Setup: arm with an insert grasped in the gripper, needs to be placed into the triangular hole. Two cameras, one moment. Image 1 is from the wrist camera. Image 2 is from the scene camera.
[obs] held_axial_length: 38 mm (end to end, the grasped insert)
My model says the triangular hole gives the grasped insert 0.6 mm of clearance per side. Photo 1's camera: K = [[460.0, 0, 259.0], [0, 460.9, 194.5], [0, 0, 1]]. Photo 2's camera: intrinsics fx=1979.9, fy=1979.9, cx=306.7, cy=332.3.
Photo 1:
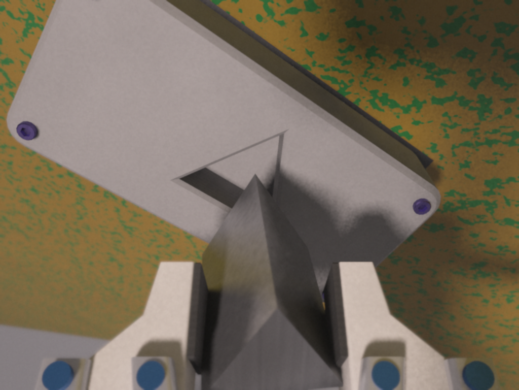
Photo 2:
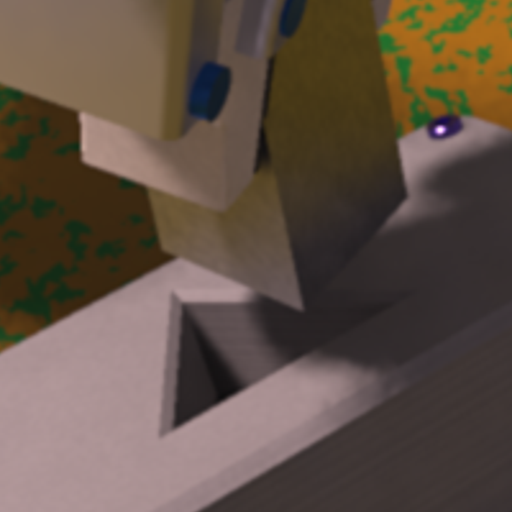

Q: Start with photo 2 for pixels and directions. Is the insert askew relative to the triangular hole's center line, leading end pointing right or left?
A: Left
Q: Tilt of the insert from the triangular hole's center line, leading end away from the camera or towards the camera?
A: Towards
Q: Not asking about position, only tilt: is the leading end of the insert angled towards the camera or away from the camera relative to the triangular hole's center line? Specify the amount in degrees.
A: Towards, 3 degrees
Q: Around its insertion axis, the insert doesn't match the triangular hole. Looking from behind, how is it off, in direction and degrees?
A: Counter-clockwise by 35°
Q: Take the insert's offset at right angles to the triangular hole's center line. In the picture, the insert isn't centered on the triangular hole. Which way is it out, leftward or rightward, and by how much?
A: Rightward, 6.9 mm
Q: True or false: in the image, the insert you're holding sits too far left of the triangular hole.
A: False
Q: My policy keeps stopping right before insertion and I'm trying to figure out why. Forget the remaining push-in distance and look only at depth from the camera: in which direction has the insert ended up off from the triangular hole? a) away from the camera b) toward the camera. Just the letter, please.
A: b
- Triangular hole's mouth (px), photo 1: [245, 185]
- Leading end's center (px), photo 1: [255, 227]
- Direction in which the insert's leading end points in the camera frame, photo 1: [-0.10, -0.58, 0.81]
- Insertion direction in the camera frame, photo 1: [0.00, -0.53, 0.85]
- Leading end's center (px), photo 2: [291, 251]
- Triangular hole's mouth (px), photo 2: [249, 336]
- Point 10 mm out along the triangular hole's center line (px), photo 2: [219, 253]
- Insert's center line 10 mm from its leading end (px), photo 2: [271, 159]
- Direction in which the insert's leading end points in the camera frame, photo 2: [0.19, 0.89, 0.42]
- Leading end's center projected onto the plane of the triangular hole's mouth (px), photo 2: [314, 320]
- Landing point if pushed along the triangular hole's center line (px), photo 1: [255, 207]
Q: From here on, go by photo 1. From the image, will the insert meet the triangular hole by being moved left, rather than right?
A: Yes
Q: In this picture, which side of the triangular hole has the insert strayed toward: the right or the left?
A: It has strayed toward the right.
